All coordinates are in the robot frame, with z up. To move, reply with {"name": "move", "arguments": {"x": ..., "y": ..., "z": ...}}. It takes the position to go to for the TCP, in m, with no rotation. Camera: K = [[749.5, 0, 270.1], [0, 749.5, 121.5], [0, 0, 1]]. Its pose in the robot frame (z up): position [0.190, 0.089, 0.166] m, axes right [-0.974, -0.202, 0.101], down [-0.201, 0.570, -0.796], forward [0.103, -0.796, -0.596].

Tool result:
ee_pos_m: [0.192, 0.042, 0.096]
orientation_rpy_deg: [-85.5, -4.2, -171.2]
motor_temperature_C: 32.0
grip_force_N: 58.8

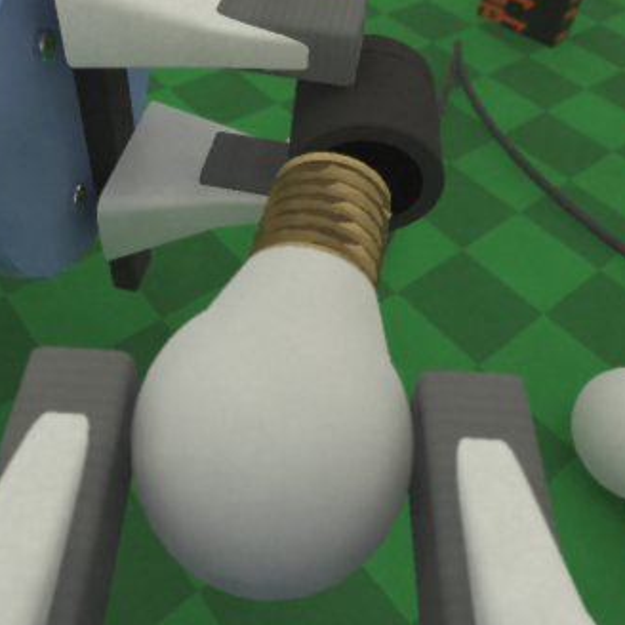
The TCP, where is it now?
[0.192, 0.042, 0.096]
